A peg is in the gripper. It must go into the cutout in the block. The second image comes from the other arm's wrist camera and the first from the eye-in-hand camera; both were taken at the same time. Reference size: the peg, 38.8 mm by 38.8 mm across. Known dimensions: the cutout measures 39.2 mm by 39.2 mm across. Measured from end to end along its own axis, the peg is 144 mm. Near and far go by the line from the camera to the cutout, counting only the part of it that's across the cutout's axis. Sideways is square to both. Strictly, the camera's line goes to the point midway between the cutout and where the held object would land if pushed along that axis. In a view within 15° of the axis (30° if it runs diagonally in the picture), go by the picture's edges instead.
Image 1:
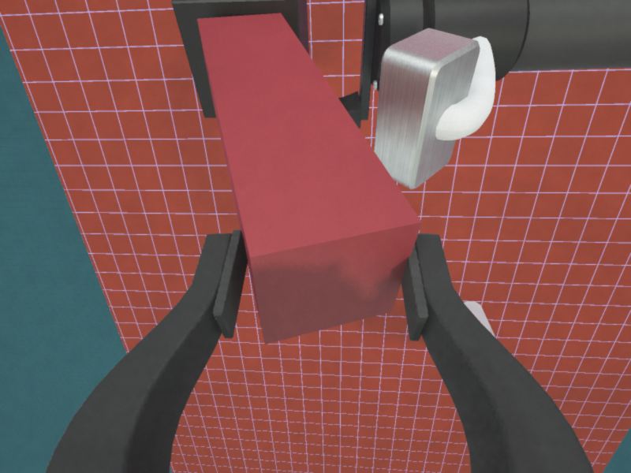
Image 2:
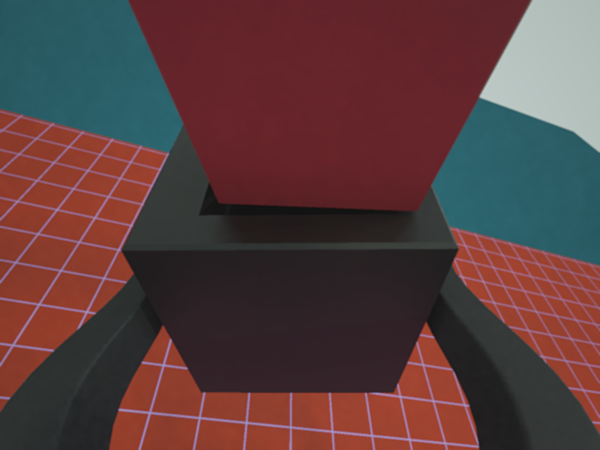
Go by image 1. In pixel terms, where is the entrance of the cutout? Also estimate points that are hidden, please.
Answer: (248, 62)
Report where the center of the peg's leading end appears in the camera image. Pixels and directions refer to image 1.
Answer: (244, 58)
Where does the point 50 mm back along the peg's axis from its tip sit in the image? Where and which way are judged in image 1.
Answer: (263, 107)
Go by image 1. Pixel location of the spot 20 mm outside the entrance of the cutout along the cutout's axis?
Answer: (242, 80)
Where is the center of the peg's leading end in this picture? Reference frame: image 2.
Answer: (320, 131)
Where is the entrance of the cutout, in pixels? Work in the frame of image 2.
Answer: (299, 158)
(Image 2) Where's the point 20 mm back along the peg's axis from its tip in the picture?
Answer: (322, 49)
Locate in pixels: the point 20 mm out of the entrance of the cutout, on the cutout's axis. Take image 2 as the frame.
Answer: (297, 71)
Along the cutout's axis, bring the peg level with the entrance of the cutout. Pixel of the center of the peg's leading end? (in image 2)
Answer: (319, 158)
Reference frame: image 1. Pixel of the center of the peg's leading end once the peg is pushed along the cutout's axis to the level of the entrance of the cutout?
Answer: (246, 53)
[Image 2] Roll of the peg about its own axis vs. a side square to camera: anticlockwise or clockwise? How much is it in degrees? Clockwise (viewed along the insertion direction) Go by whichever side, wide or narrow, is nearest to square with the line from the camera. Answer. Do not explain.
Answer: 0°
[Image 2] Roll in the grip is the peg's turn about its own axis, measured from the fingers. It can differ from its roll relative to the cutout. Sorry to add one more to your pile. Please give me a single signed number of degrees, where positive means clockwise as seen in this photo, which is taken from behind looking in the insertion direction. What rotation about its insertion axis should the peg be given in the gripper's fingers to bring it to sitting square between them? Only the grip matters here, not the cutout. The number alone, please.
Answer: -4
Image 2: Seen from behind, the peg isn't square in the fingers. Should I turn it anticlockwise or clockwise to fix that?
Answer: anticlockwise
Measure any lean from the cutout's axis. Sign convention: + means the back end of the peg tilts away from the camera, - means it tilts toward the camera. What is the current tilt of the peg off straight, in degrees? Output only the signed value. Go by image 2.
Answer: -18
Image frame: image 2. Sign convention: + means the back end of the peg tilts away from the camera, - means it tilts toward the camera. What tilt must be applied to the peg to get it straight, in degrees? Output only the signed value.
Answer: +18
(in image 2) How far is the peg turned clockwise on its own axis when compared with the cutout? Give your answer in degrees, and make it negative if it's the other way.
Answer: 3
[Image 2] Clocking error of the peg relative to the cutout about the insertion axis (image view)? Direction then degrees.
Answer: CW 3 deg
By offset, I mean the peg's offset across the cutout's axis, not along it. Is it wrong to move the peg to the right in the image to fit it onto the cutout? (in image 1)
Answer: No
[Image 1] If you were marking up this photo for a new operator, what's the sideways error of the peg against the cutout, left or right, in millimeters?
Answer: Left, 2.3 mm
